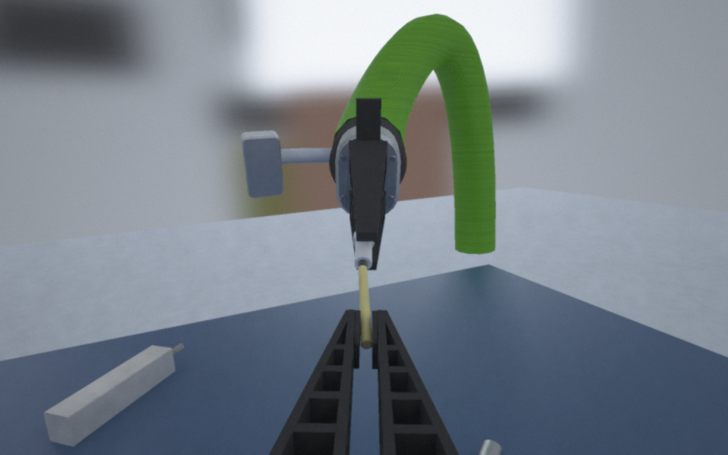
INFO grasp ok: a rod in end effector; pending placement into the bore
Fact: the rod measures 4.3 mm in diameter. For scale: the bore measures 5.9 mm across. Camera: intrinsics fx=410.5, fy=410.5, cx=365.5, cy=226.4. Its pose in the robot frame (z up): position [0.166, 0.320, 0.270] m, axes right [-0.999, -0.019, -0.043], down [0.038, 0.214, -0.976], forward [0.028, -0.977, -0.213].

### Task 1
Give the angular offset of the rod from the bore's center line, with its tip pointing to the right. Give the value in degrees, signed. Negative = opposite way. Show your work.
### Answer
Tip at [362, 268]
50 mm back along its center line: [366, 335]
If it were straight, that would be at [360, 337]
The difference has a component of 5.6 px to the right
At about 2.64 px/mm, that's 5.6 / 2.64 = 2.1 mm
Its rear end leans asin(2.1 / 50) = 2° that way, so its tip points to the left
Final answer: -2

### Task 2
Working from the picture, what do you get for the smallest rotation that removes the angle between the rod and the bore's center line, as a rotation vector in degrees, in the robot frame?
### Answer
[-1, -1, -2]

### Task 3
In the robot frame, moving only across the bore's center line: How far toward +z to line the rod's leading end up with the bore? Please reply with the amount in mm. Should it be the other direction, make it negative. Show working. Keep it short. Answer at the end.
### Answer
Move to the right ≈ 0.2 mm, along [-1.00, -0.02, -0.07]
Move further from the camera ≈ 3.7 mm, along [0.08, -0.23, -0.97]
z: 0.2 × -0.07 + 3.7 × -0.97 = -3.6 mm
Final answer: -3.6

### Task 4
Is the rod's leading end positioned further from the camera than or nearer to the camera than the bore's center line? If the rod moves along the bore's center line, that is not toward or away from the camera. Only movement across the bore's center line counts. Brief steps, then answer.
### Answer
Tip at [362, 268], bore at [363, 264]
Gap along the axis ≈ 10.4 mm
Pushed straight in, it lands at [362, 257]
Its miss has a component of 6.1 px nearer to the camera
Scale that way ≈ 1.68 px/mm
Offset = 6.1 / 1.68 = 3.6 mm
Final answer: nearer

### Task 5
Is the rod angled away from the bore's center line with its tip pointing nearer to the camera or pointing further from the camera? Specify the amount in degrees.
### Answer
1 deg further

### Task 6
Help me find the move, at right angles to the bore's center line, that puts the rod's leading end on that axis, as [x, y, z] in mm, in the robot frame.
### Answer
[0.1, -0.8, -3.6]
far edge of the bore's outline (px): [362, 268]
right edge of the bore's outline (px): [368, 264]
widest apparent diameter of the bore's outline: 11 px
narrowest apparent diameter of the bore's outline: 10 px
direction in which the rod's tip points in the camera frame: [-0.03, -0.42, 0.91]
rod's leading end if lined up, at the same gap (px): [362, 274]
